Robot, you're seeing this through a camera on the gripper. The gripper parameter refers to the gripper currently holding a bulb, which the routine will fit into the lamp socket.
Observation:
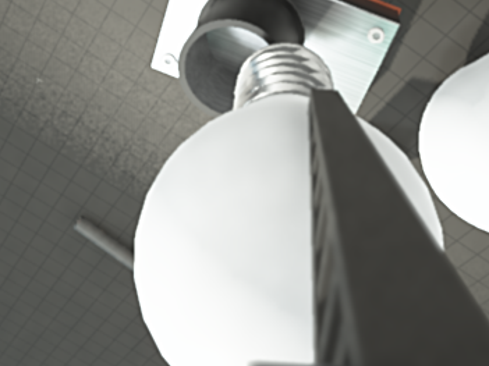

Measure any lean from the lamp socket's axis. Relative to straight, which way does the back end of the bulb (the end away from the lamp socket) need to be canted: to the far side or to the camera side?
Camera side

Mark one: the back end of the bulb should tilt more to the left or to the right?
left

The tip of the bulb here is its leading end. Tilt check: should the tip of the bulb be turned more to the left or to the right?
right

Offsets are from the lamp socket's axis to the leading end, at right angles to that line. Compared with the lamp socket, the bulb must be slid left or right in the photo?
Left

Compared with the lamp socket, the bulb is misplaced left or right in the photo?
Right

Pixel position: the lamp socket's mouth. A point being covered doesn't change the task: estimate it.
(232, 73)

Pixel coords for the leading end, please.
(285, 82)

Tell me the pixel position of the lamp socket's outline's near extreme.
(246, 30)

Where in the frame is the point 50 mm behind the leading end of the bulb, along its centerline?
(287, 217)

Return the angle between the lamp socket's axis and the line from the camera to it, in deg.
28°

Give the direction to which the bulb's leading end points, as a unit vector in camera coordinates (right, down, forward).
[0.02, -0.50, 0.86]

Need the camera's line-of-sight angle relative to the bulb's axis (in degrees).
31°

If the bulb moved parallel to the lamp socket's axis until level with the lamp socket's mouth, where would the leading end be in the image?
(286, 78)

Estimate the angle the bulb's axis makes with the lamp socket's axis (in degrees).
9°

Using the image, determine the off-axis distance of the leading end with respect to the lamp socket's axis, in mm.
15 mm
